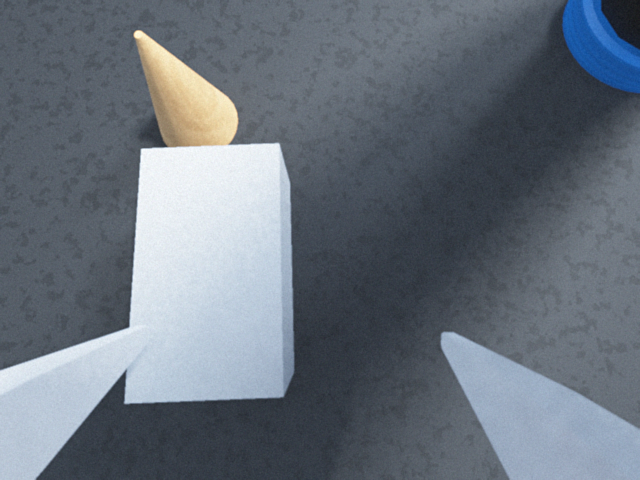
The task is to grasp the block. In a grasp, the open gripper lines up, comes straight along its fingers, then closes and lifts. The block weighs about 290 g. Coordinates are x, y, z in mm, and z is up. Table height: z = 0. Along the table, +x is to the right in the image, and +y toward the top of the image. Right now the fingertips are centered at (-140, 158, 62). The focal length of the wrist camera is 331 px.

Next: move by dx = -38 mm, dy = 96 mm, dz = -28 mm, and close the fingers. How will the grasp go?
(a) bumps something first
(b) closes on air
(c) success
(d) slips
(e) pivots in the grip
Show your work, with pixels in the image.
Open fingertips: (122, 129) and (332, 132)
Their height above the table: 34 mm
Way in: clear.
Between the pads: nothing. They close 6 mm to the side of it.
Answer: b

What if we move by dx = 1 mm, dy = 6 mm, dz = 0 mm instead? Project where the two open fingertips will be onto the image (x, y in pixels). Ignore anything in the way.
(154, 314) and (442, 320)

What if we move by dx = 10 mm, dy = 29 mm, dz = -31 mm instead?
(210, 263) and (435, 268)

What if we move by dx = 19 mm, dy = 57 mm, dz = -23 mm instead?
(227, 200) and (456, 204)
